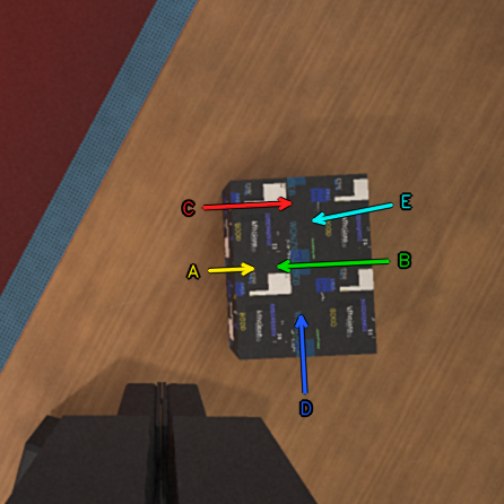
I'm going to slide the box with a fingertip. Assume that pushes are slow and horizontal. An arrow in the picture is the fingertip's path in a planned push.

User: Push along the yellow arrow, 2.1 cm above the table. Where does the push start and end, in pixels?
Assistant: From (209, 270) to (252, 268)

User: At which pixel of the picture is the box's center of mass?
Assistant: (293, 266)

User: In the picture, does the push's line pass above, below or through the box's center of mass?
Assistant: Through it

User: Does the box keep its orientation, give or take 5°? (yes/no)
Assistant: yes
